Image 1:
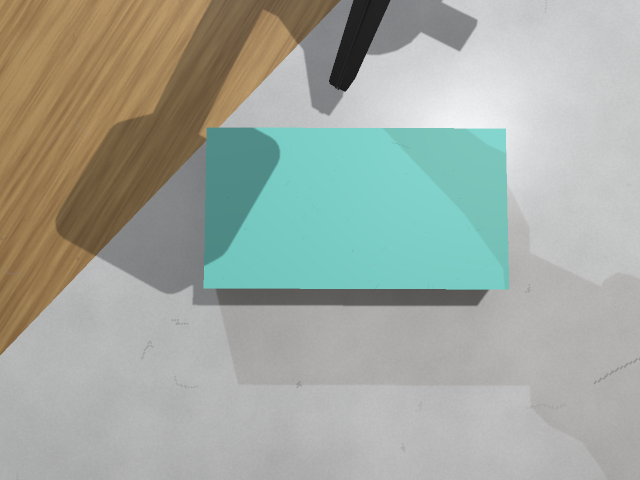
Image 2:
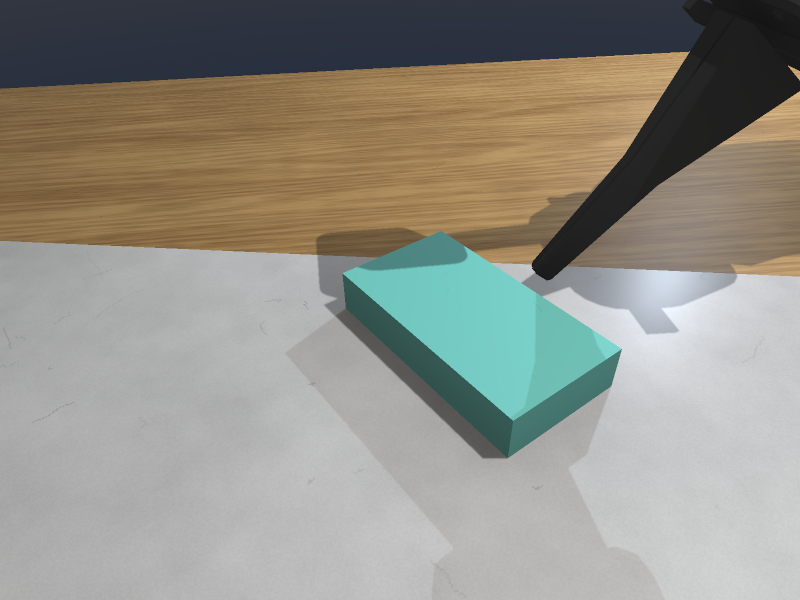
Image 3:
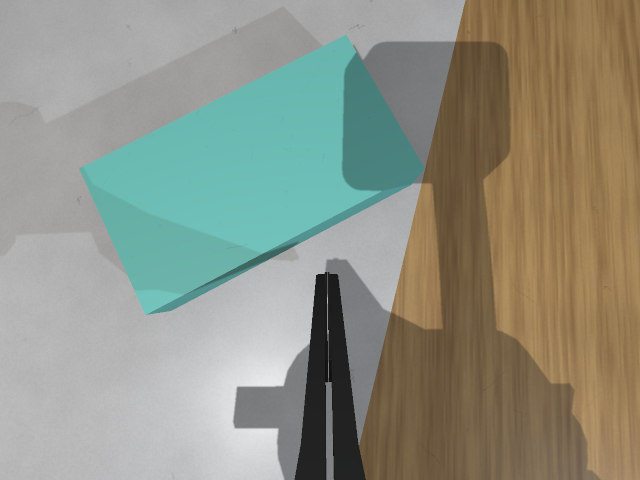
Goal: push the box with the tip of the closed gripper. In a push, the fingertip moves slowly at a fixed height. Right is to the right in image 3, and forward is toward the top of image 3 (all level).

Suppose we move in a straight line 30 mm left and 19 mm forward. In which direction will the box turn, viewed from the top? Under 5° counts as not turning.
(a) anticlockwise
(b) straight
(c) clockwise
c
